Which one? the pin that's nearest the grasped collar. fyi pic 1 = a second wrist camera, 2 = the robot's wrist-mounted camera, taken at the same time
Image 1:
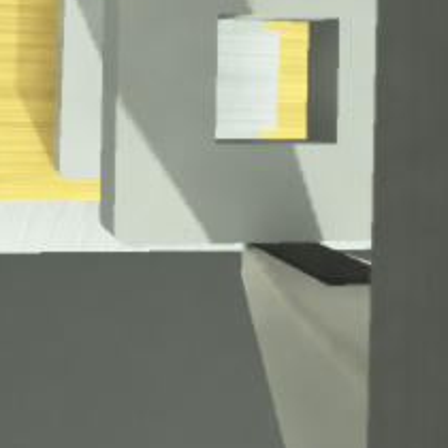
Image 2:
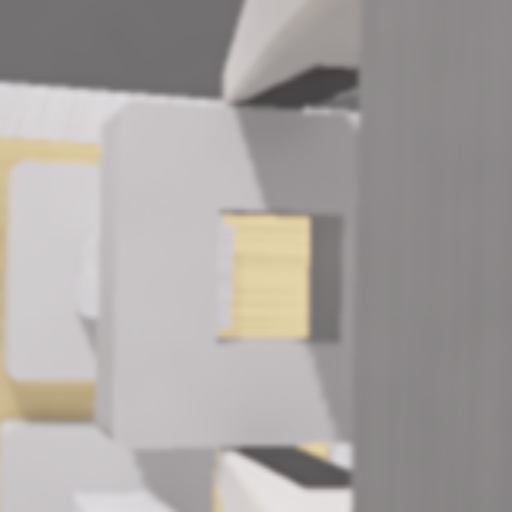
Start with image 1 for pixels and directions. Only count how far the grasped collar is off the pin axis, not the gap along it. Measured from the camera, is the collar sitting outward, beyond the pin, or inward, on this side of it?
Inward
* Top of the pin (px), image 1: (230, 78)
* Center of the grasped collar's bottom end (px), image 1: (251, 79)
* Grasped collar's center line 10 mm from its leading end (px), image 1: (273, 79)
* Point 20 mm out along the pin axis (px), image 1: (268, 79)
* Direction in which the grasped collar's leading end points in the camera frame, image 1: [-0.28, -0.01, 0.96]
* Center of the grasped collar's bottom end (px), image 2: (251, 276)
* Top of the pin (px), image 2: (182, 275)
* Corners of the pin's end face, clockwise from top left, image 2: (133, 221), (234, 226), (230, 328), (130, 326)
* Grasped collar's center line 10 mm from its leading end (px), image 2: (275, 277)
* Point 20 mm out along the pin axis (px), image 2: (219, 276)
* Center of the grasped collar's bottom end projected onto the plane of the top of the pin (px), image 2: (204, 276)
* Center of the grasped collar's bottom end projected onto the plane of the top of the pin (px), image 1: (209, 78)
